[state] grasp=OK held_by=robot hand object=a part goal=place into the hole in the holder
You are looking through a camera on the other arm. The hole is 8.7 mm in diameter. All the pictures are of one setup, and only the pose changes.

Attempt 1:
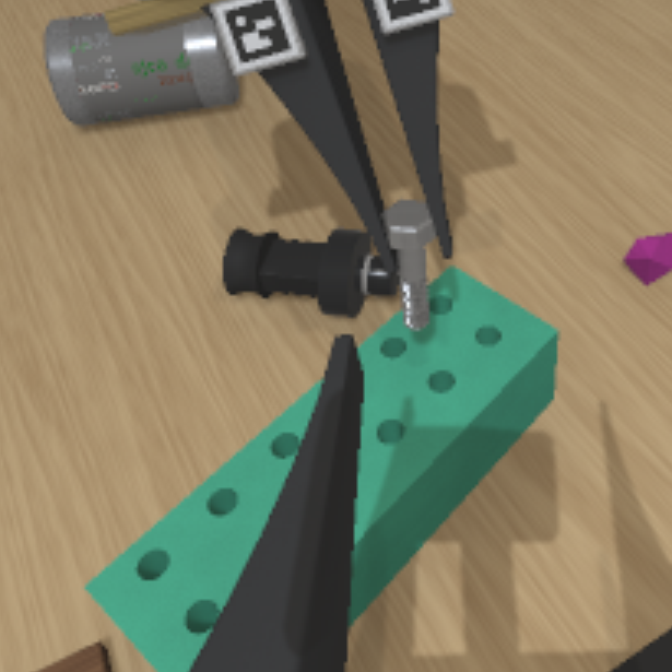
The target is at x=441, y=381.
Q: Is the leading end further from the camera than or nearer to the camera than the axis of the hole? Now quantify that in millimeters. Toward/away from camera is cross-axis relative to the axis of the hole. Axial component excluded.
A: 2.2 mm further

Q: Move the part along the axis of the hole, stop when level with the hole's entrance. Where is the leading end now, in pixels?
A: x=423, y=377

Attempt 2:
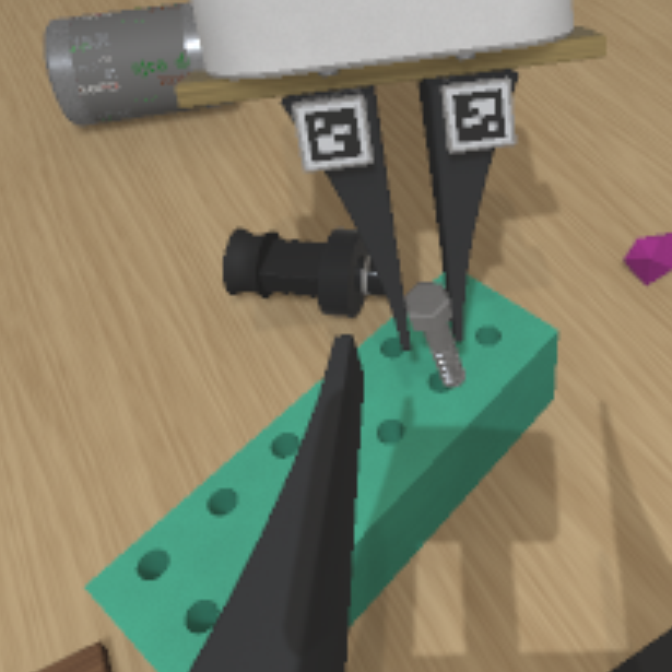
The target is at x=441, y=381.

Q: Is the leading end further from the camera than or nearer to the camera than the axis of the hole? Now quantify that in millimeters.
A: 0.1 mm further

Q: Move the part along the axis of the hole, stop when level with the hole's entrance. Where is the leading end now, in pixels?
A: x=454, y=379

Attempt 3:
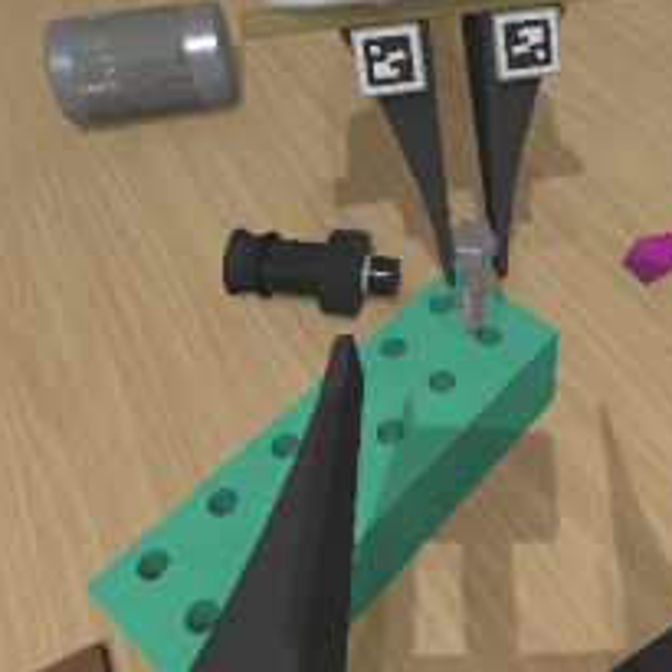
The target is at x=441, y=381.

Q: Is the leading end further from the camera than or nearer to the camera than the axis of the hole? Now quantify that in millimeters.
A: 16.7 mm further

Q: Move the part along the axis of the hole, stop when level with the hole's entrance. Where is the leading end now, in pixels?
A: x=473, y=337

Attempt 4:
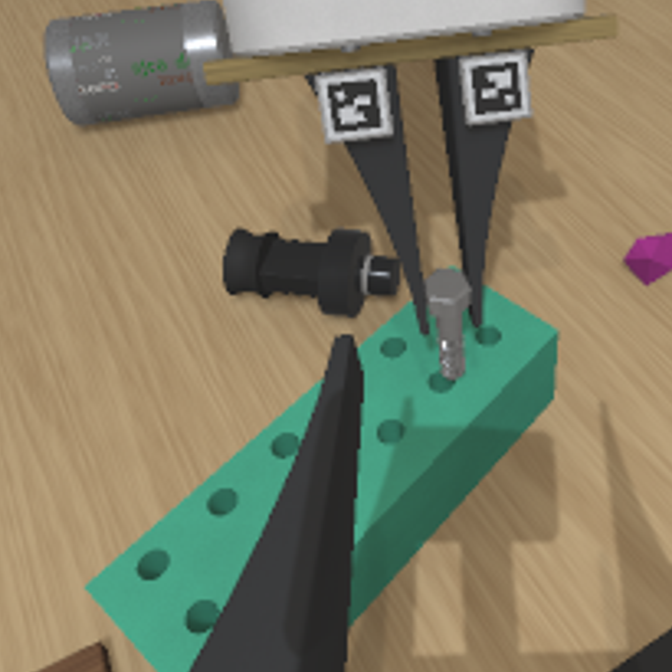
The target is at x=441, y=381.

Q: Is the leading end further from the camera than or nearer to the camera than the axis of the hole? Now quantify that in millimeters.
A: 1.7 mm further

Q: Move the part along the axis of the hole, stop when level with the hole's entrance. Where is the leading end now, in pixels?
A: x=453, y=375

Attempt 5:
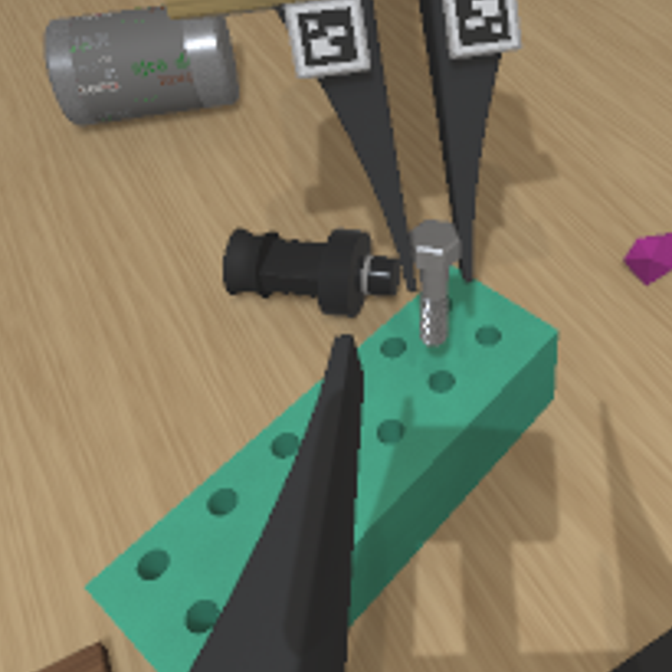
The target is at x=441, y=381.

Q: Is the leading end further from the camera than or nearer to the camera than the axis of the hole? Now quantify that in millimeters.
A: 1.0 mm nearer

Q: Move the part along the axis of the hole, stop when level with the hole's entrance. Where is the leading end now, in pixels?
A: x=438, y=384

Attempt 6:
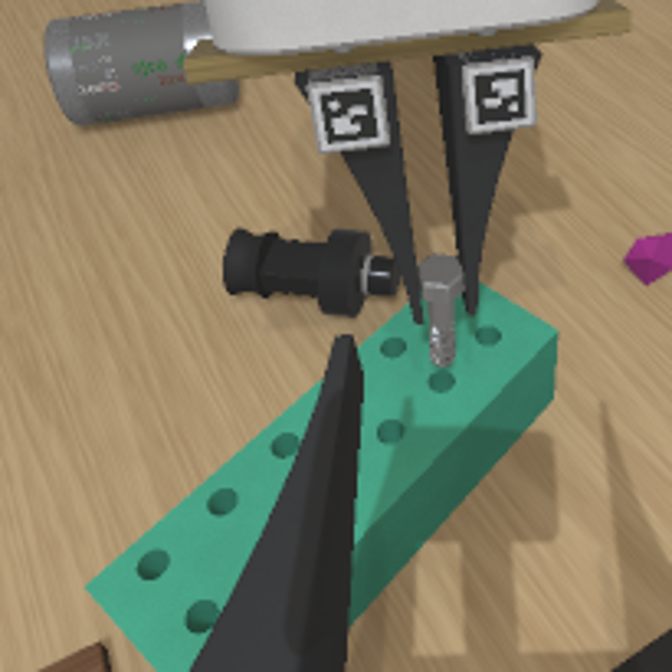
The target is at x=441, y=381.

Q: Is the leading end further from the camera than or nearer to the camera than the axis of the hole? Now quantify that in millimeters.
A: 3.5 mm further

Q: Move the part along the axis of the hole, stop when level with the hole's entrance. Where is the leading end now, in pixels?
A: x=444, y=372

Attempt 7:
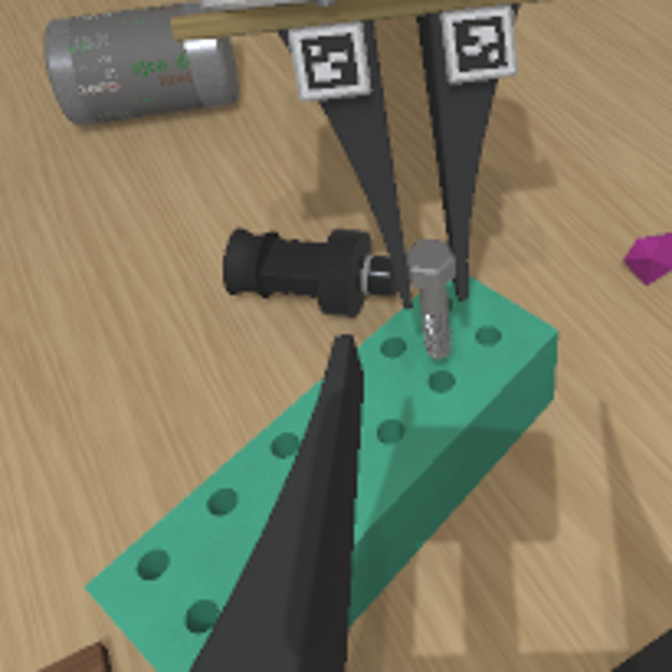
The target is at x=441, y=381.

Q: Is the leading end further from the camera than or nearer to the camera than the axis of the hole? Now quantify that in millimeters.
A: 0.0 mm

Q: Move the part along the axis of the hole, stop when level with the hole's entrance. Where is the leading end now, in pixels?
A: x=441, y=381

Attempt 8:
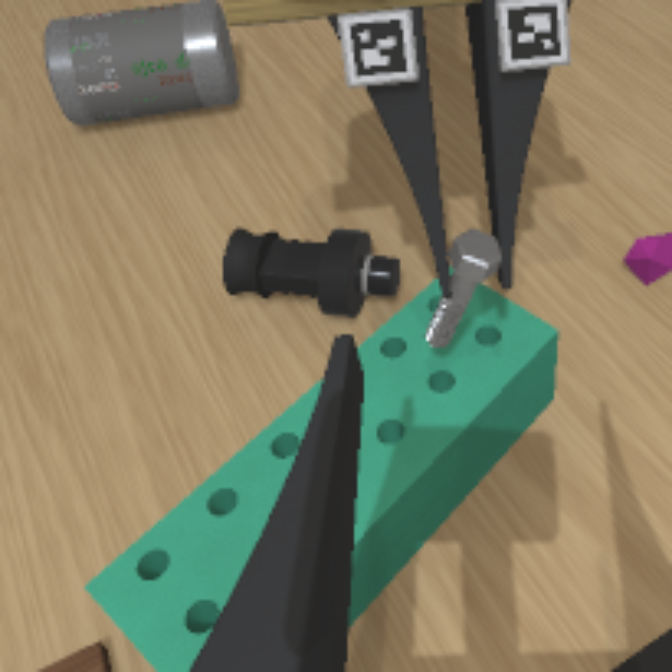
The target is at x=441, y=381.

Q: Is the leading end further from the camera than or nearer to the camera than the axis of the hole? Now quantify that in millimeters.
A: 1.4 mm further

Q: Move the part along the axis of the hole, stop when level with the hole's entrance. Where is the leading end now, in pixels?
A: x=441, y=377
